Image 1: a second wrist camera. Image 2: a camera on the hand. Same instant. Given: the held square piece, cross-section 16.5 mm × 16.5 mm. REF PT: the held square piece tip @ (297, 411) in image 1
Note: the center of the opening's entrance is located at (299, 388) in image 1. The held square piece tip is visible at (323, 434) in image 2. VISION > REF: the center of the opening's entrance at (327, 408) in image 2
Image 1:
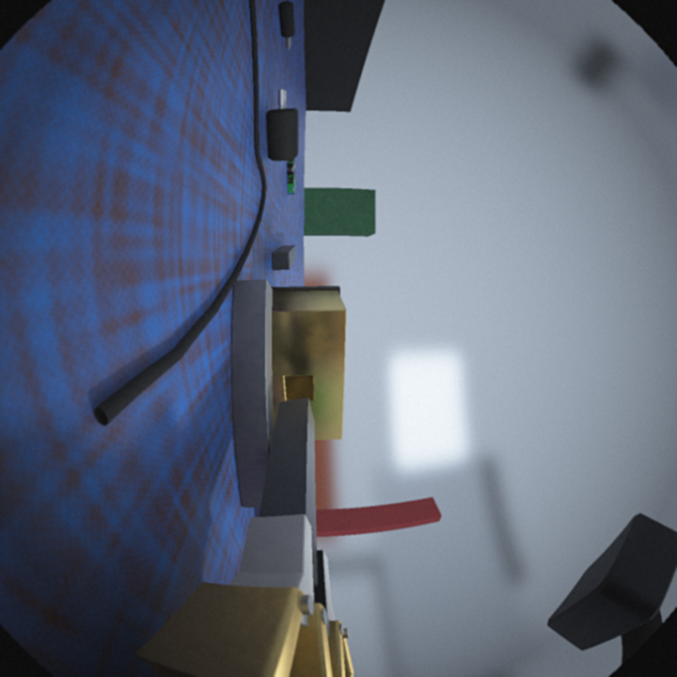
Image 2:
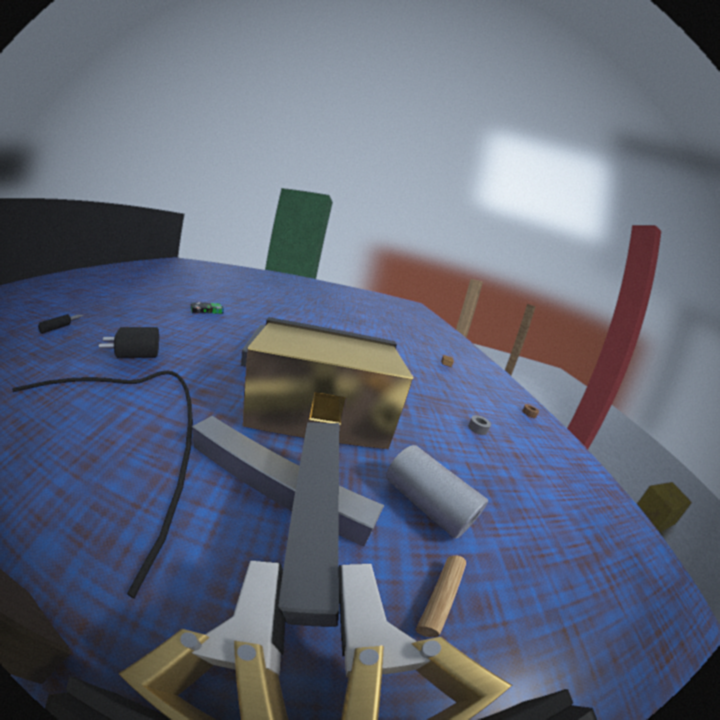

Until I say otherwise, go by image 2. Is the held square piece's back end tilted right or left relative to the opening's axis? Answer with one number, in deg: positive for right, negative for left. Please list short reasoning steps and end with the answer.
Tip at (323, 434)
50 mm back along its center line: (317, 506)
If it were straight, that would be at (321, 506)
The difference has a component of 4.3 px left
At about 2.53 px/mm, that's 4.3 / 2.53 = 1.7 mm
Its back end leans asin(1.7 / 50) = 2° that way, so its tip points right
So: -2

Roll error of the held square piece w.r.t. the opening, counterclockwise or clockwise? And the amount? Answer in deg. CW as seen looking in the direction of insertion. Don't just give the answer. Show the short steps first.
Across its tip, its midline runs from (309, 434) to (337, 435)
Matched to the opening, that would run from (309, 432) to (337, 436)
So it's rolled about 10° counterclockwise
So: Counterclockwise, 10°

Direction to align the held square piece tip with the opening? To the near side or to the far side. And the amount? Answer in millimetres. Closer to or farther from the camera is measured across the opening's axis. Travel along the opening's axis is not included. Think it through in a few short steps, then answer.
Image 2: tip at (323, 434), opening at (327, 408)
Image 1: tip at (297, 411), opening at (299, 388)
Let g be the gap along the axis, d the offset away from image 2's camera, and s the offset to the right in image 2
s ≈ -2.2 mm
In image 2 it looks 14.0 mm out along the axis: 0.51 g + 0.86 d + 0.01 s = 14.0
In image 1 it looks -0.3 mm across the axis (right is positive): -0.97 d + 0.26 s = -0.3
Solving: g = 28.0 mm, d = -0.3 mm
So: Far side, 0.3 mm
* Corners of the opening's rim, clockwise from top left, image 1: (284, 376), (313, 376), (313, 400), (286, 400)
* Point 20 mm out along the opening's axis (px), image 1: (298, 406)
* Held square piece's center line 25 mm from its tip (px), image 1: (294, 439)
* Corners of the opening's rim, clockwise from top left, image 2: (315, 392), (345, 398), (339, 423), (310, 418)
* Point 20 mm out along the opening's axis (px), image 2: (327, 426)
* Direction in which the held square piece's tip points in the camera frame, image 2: [-0.03, -0.36, 0.93]
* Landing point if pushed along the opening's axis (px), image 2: (324, 408)
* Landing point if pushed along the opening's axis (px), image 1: (299, 386)
